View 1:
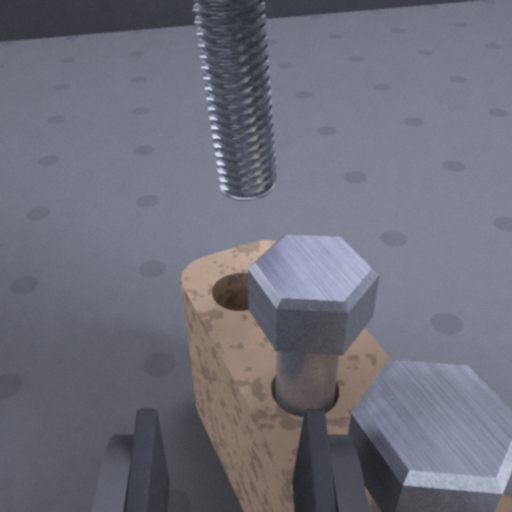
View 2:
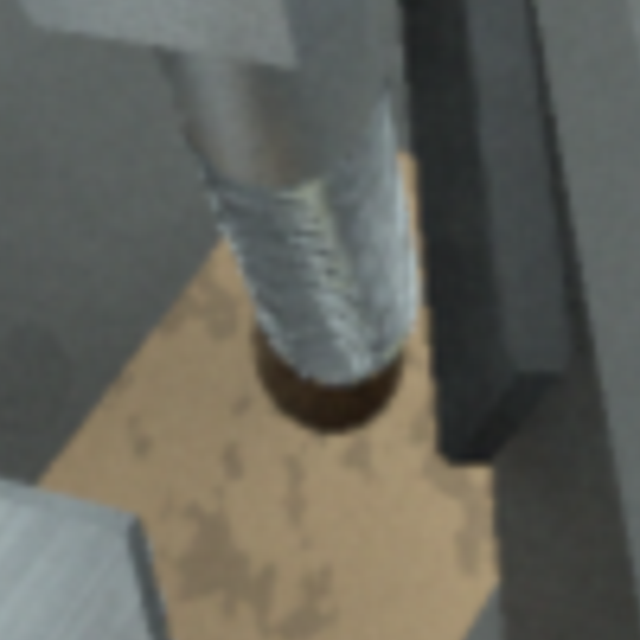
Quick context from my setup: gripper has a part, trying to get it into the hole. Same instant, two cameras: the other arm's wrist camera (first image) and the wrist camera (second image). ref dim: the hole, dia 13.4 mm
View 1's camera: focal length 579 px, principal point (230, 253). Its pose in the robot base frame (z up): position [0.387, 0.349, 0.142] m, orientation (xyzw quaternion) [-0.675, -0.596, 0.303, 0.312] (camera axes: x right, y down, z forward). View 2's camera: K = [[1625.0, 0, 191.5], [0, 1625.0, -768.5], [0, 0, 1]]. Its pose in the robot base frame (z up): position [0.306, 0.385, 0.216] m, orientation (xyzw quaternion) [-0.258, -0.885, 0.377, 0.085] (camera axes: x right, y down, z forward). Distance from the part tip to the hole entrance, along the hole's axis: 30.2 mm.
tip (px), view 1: (248, 184)
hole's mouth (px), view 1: (240, 291)
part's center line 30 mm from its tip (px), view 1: (232, 40)
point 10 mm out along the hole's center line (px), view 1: (238, 258)
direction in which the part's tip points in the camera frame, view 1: [0.11, 0.73, 0.67]
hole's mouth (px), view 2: (328, 339)
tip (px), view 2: (335, 287)
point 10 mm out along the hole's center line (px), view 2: (330, 311)
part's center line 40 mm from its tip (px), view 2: (278, 77)
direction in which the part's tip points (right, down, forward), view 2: [0.14, 0.73, 0.67]
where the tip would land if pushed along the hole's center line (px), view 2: (329, 378)
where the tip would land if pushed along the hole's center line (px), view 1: (250, 294)

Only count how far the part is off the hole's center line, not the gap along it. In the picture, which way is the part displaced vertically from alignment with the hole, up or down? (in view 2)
Down

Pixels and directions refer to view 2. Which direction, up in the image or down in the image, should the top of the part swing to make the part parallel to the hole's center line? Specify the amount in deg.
down, 2 degrees

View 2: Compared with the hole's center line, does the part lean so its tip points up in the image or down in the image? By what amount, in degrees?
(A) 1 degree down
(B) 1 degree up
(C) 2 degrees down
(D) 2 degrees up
C

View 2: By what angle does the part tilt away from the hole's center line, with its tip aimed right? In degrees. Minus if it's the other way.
5
